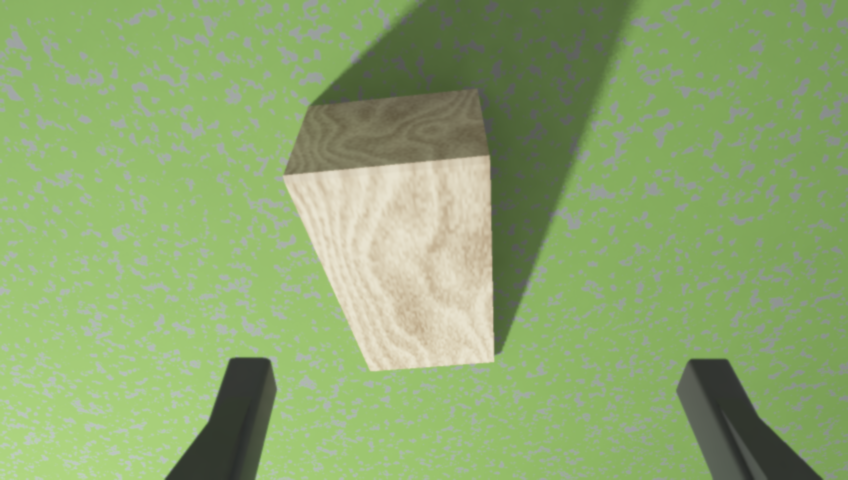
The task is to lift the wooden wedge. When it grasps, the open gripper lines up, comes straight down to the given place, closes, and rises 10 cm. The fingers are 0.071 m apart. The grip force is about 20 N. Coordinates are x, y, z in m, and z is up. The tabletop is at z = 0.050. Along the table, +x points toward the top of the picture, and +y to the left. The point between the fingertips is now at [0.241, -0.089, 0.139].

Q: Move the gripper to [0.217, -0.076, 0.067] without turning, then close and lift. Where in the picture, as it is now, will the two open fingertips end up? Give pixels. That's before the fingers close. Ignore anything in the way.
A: [291, 239] and [531, 240]

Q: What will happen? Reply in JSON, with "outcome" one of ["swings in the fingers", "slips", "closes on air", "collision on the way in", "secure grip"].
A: {"outcome": "secure grip"}
